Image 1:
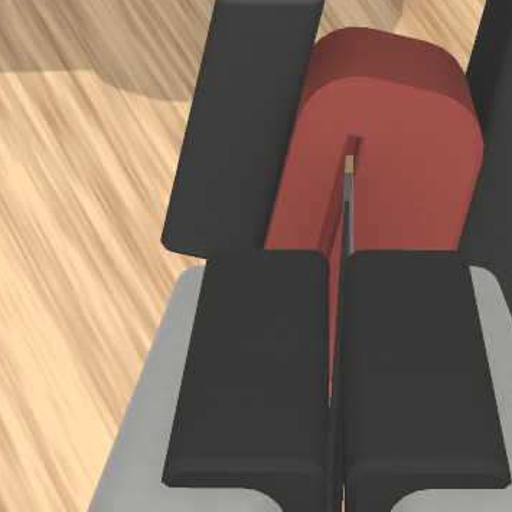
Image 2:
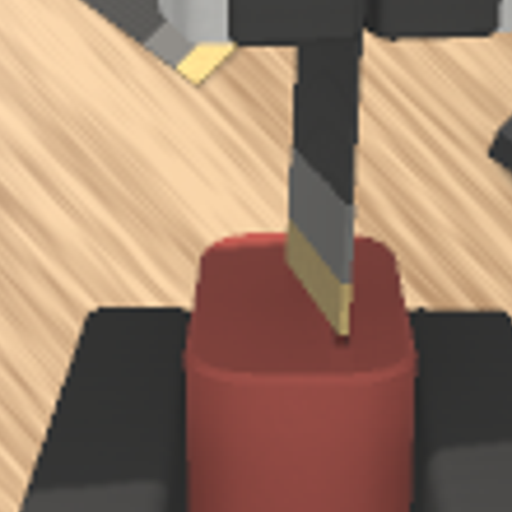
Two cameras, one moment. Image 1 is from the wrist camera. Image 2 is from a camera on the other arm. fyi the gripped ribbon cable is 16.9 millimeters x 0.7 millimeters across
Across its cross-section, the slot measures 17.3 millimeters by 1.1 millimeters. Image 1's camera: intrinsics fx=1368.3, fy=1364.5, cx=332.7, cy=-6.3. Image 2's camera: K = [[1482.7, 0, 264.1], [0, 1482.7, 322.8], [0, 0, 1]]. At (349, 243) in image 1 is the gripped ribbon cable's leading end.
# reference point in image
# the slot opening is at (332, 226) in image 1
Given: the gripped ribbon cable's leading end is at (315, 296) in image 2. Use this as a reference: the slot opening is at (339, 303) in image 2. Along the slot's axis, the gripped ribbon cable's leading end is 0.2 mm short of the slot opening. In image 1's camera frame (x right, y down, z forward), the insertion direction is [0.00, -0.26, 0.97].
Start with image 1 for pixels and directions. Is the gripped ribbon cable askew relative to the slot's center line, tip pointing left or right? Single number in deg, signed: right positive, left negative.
1.9

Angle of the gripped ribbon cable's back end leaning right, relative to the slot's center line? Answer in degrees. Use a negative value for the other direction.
-1.9

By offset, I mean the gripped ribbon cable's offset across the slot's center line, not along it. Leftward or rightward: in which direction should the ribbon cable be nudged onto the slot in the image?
Leftward

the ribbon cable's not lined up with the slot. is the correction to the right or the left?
to the left

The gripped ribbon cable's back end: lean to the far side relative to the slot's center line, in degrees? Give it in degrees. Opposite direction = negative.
-0.3

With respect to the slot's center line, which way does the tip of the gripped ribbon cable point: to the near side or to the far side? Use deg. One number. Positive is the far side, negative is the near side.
0.3

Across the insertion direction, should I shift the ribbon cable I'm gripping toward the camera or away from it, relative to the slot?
I should shift it toward the camera.

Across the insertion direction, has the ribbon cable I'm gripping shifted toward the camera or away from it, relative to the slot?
It has shifted away from the camera.

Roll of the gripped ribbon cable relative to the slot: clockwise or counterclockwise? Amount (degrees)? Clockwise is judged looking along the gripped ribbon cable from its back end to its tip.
13.5° counterclockwise

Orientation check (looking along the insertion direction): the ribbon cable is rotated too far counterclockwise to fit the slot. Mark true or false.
True
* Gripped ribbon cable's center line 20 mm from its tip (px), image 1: (342, 357)
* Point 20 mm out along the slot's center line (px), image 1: (331, 339)
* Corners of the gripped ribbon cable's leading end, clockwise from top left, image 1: (346, 155), (353, 155), (352, 327), (345, 327)
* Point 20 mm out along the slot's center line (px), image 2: (343, 47)
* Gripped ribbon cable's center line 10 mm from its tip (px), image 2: (320, 173)
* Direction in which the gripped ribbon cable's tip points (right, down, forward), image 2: [-0.03, 0.93, 0.37]
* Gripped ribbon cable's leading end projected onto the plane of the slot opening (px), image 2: (315, 298)
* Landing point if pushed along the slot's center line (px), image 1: (349, 242)
